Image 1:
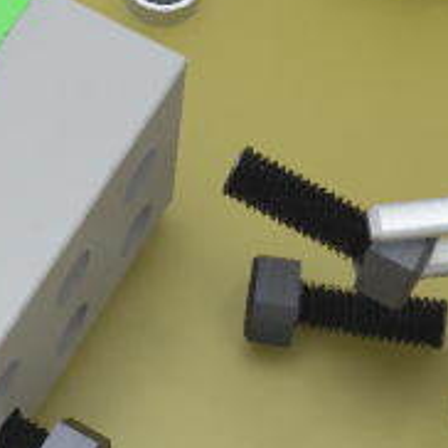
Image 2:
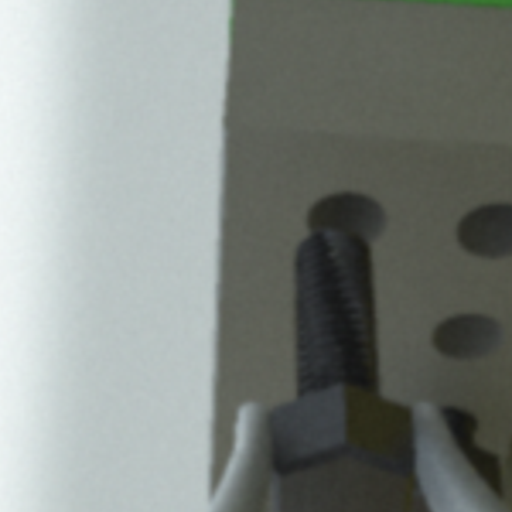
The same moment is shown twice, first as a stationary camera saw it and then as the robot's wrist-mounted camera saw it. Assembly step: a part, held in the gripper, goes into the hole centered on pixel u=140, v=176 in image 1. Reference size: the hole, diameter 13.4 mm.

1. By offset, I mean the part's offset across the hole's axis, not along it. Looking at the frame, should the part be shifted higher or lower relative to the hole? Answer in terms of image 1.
Lower
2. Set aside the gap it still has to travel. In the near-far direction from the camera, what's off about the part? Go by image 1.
It's too far from the camera.
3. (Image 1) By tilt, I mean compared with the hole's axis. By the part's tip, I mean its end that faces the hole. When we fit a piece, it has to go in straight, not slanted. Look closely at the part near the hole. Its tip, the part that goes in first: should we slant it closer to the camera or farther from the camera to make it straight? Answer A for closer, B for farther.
B
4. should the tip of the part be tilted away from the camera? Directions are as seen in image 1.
yes
